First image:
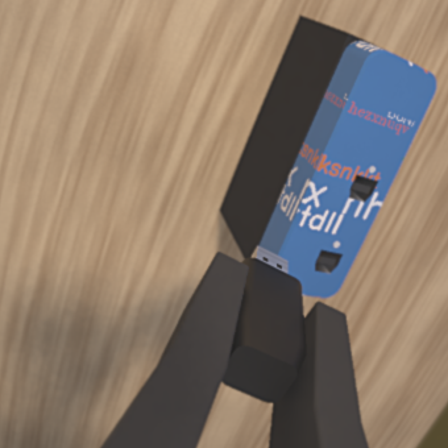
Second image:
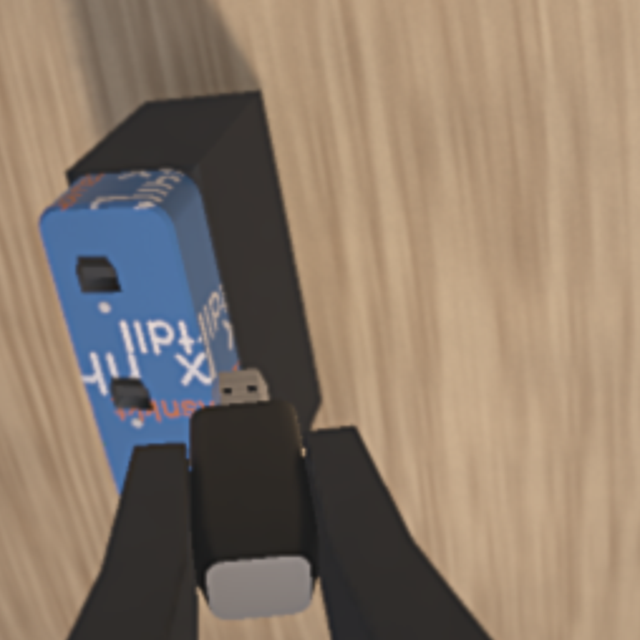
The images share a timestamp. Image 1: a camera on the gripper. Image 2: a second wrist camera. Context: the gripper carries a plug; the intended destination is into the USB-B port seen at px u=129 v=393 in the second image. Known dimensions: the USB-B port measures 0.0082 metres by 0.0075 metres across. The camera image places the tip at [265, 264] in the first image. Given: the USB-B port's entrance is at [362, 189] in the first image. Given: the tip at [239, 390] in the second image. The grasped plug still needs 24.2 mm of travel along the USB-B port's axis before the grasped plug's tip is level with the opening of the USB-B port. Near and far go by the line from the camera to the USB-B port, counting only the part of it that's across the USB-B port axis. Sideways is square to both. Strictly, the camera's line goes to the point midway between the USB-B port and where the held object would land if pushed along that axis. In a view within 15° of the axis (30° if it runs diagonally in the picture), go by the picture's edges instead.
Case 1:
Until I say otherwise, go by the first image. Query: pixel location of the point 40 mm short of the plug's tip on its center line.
[259, 363]
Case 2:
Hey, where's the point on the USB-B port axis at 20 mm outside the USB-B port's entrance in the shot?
[395, 220]
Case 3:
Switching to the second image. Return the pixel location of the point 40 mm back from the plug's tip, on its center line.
[257, 568]
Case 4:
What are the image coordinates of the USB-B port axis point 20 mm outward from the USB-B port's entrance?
[84, 457]
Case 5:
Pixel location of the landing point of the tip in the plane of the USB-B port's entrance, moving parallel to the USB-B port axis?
[283, 309]
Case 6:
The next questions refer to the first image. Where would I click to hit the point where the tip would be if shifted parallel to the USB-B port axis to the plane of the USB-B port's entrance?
[238, 218]
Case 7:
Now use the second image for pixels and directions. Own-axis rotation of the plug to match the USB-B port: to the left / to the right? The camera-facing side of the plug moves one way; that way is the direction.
left
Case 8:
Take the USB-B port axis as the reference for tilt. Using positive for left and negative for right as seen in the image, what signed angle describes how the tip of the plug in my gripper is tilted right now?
16°
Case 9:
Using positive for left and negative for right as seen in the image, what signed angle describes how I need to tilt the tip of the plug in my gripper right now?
-16°
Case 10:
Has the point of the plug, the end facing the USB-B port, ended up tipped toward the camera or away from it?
Away from it
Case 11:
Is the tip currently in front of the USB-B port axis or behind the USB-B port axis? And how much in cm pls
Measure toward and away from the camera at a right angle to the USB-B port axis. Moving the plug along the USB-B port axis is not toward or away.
in front, 3.44 cm
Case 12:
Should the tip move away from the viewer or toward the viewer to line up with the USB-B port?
away
